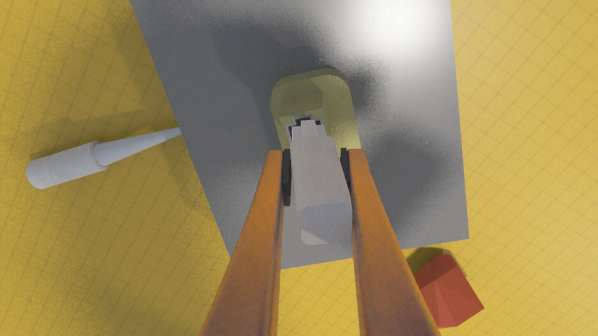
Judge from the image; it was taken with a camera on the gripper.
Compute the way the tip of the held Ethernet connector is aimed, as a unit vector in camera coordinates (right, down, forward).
[-0.08, -0.54, 0.84]
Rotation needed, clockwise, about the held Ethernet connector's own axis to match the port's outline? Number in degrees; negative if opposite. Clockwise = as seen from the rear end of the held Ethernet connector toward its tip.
-12
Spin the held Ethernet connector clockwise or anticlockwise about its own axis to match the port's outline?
anticlockwise
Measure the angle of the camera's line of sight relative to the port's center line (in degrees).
25°
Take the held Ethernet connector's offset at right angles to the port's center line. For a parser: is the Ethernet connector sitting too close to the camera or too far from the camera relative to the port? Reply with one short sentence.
It is too close to the camera.
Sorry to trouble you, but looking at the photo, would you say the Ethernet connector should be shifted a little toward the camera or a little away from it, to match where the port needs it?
away
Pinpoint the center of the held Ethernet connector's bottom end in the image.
[307, 133]
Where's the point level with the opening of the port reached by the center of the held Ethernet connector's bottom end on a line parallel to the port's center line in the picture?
[308, 125]
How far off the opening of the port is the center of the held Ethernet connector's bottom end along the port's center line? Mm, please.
7 mm
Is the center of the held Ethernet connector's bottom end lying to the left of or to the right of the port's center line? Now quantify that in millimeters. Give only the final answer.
right, 1 mm
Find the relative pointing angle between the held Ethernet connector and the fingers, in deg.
11°
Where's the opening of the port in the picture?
[305, 131]
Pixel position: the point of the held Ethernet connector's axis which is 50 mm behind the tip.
[325, 219]
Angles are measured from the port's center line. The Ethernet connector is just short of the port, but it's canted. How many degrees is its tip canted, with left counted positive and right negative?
+6°
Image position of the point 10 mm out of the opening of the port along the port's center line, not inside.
[305, 143]
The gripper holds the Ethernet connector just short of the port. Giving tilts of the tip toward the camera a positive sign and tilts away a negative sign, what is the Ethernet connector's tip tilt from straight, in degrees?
+3°
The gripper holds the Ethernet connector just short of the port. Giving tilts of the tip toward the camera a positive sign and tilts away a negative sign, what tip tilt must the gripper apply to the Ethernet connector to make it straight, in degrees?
-3°
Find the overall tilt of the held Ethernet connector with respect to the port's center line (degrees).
7°
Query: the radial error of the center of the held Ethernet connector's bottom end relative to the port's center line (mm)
3 mm
